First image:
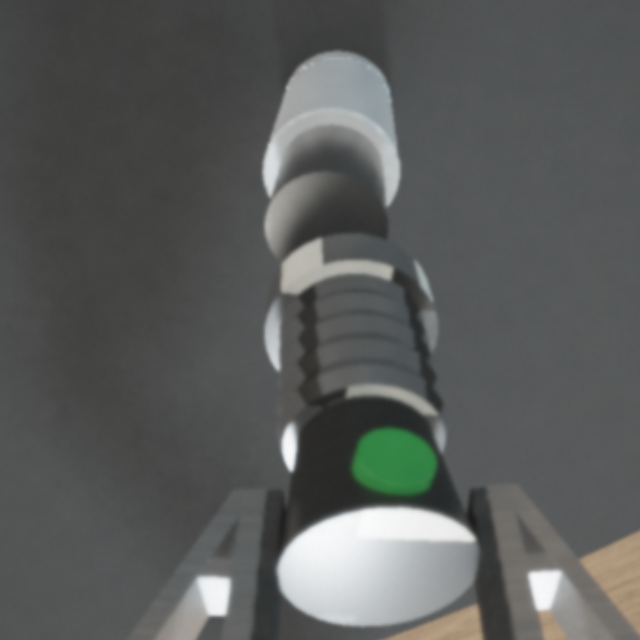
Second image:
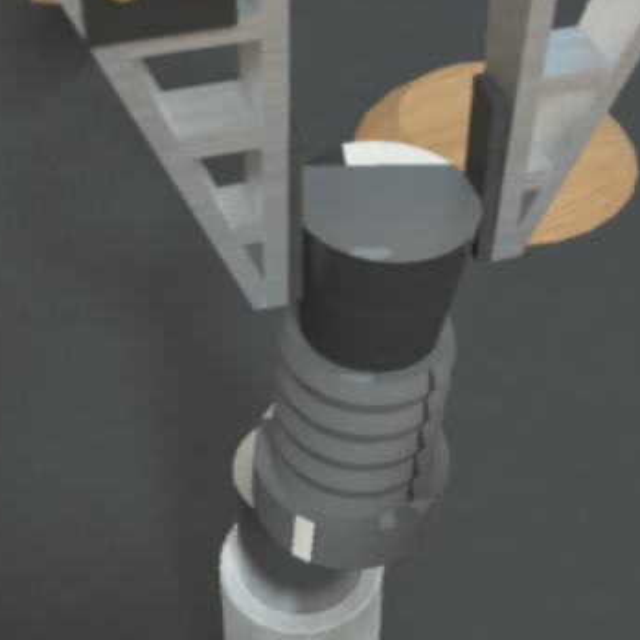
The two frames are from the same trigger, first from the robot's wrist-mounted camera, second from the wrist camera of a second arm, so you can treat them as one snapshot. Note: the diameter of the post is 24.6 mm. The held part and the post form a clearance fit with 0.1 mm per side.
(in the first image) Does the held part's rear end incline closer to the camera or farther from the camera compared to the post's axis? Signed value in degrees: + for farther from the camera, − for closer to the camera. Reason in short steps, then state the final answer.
If it were straight, the held part would be seen about 33° from end-on
It's seen about 34° from end-on
Its rear end leans 34 - 33 = 1° farther from the camera, so its leading end points closer to the camera
Answer: +1
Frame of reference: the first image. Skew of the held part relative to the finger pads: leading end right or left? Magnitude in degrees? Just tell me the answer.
4° left
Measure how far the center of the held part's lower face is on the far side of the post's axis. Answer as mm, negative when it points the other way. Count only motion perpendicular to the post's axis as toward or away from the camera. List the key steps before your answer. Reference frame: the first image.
The first image: leading end at [348, 305], post at [326, 228]
The second image: leading end at [346, 490], post at [301, 466]
Let g be the gap along the axis, d the offset away from the first image's camera, and s the offset to the right in the first image
s ≈ 5.0 mm
In the first image it looks 14.8 mm out along the axis: 0.45 g + 0.89 d - 0.03 s = 14.8
In the second image it looks -4.1 mm out along the axis: 0.63 g - 0.76 d + 0.17 s = -4.1
Solving: g = 7.7 mm, d = 12.9 mm
Answer: +12.9
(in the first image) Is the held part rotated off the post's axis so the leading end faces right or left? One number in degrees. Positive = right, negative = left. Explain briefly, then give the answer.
Leading end at [348, 305]
50 mm back along its center line: [370, 494]
If it were straight, that would be at [346, 493]
The difference has a component of 23.8 px right
At about 6.9 px/mm, that's 23.8 / 6.9 = 3.4 mm
Its rear end leans asin(3.4 / 50) = 4° that way, so its leading end points left
Answer: -4
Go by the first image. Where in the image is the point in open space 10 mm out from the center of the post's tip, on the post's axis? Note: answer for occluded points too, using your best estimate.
[324, 253]
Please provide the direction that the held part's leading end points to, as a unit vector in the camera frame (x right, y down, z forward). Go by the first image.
[-0.11, -0.57, 0.81]
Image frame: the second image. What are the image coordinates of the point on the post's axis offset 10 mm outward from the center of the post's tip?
[300, 430]
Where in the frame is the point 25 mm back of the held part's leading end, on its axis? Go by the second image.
[360, 390]
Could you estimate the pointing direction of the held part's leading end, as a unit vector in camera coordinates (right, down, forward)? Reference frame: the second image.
[-0.09, 0.78, 0.62]
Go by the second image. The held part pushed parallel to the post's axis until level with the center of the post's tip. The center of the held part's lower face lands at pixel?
[345, 517]
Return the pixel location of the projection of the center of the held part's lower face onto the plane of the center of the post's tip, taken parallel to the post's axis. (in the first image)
[349, 284]
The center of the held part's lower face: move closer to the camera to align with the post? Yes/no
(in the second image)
No
